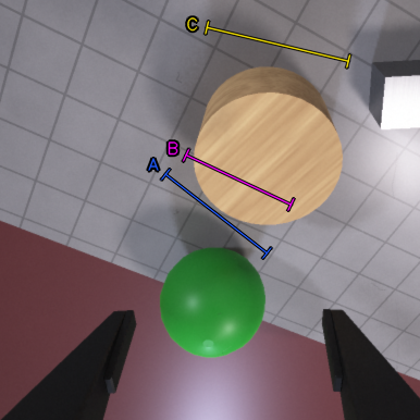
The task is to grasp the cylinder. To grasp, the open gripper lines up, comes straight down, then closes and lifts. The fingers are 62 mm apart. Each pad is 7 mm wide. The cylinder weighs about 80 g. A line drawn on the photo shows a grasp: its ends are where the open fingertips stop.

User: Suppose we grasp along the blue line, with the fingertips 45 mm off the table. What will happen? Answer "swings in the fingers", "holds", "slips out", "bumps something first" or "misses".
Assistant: misses
